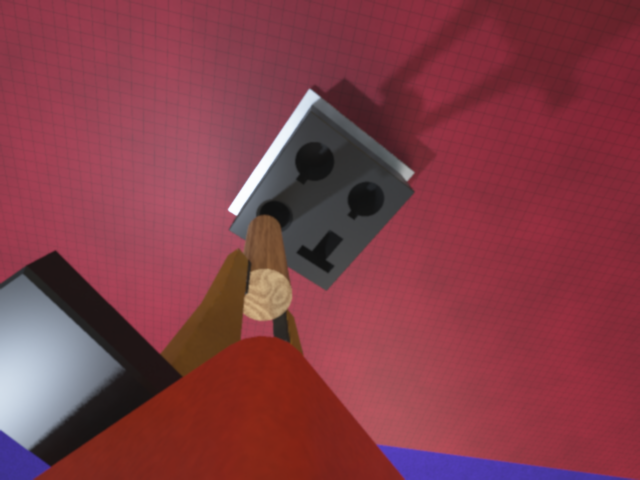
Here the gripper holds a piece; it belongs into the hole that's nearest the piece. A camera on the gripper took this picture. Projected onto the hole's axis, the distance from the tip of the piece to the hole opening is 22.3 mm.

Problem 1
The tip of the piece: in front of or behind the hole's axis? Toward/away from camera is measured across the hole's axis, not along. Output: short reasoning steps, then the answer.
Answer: Tip at (264, 231), hole at (274, 216)
Gap along the axis ≈ 22.3 mm
Pushed straight in, it lands at (268, 217)
Its miss has a component of 3.2 px away from the viewer
Scale that way ≈ 1.34 px/mm
Offset = 3.2 / 1.34 = 2.4 mm
So: behind
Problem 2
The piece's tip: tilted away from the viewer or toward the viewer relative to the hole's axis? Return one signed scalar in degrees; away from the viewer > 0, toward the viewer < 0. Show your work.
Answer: If it were straight, the piece would be seen about 26° from end-on
It's seen about 14° from end-on
Its back end leans 26 - 14 = 12° toward the viewer, so its tip points away from the viewer
So: 12
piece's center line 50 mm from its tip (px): (264, 256)
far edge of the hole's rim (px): (270, 229)
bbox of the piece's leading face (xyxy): [247, 215, 280, 246]
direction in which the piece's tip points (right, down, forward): [-0.15, -0.27, 0.95]
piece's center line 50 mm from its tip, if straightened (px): (250, 272)
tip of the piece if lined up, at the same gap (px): (270, 229)
